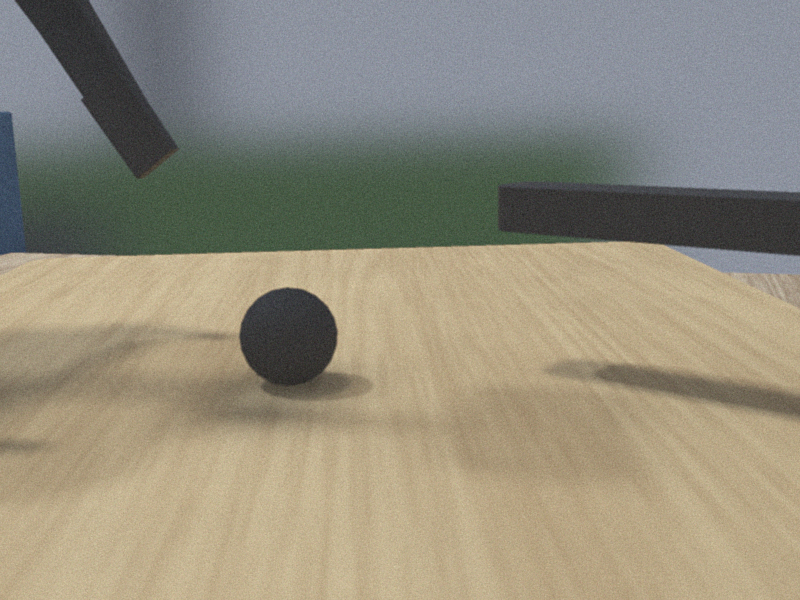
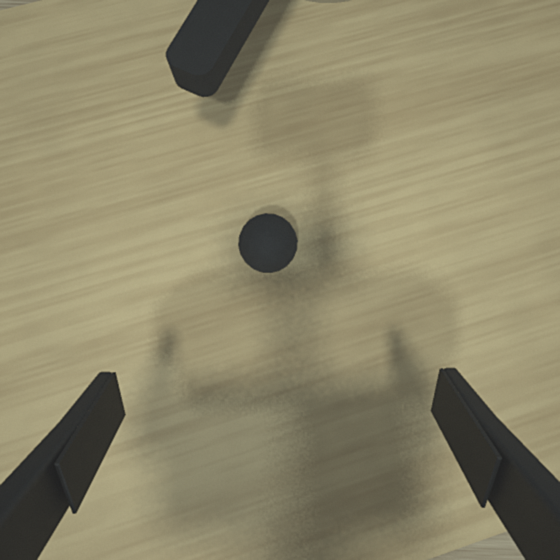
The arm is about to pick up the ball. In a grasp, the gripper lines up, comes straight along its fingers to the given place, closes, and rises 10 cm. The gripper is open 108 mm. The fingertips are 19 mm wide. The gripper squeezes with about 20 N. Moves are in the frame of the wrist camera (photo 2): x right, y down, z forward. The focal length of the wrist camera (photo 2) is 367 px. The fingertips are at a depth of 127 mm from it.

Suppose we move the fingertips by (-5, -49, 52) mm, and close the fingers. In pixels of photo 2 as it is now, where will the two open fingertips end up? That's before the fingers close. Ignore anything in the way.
(156, 259) and (378, 257)

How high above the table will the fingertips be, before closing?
24 mm

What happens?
It slips out of the fingers as they lift.

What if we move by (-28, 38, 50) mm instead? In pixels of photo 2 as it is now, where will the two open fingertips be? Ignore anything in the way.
(107, 440) and (332, 437)

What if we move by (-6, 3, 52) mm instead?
(155, 367) and (377, 364)

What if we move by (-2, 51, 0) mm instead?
(116, 543) and (429, 538)

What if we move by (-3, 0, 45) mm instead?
(156, 364) and (388, 361)

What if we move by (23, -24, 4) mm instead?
(190, 321) and (492, 317)

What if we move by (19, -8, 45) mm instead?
(203, 347) and (434, 344)

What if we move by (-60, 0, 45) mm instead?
(35, 363) and (266, 361)

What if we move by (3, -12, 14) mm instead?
(144, 351) and (426, 348)
